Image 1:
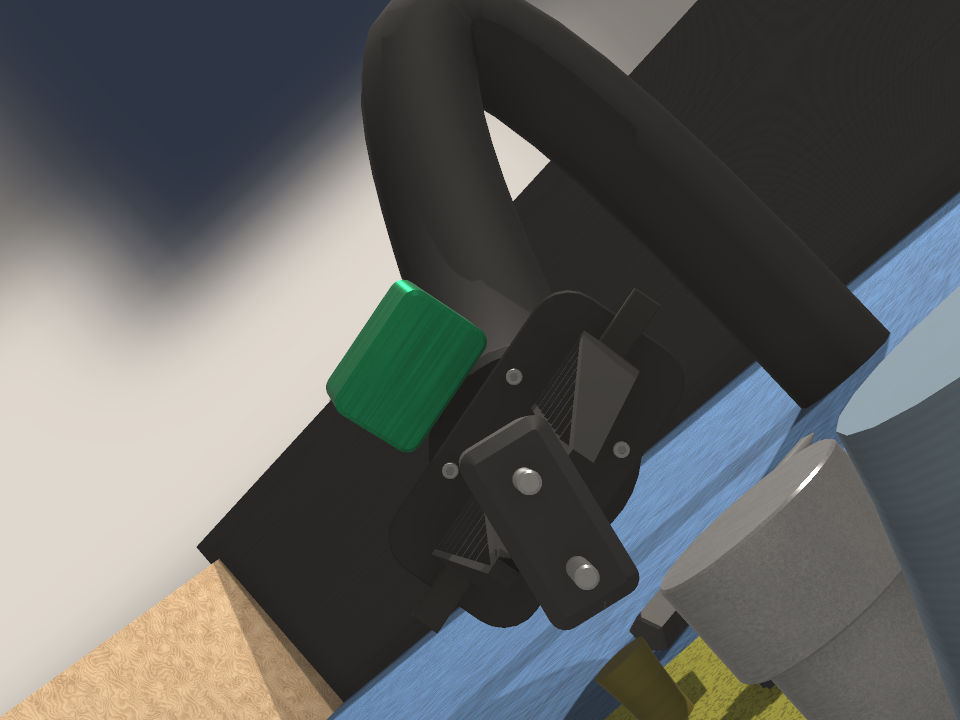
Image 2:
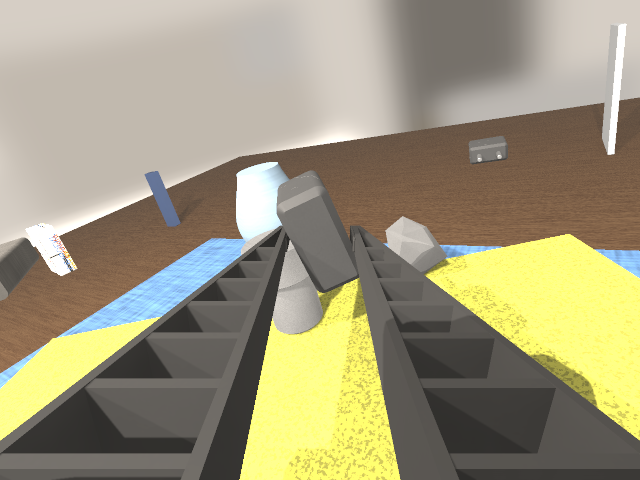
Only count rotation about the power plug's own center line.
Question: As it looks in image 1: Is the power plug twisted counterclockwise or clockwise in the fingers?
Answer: clockwise

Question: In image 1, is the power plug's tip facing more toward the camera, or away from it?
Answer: toward

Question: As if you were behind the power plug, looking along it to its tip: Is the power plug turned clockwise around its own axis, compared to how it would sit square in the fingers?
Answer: no

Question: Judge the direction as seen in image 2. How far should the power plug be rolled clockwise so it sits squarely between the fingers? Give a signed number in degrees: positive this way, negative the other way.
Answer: 24.6
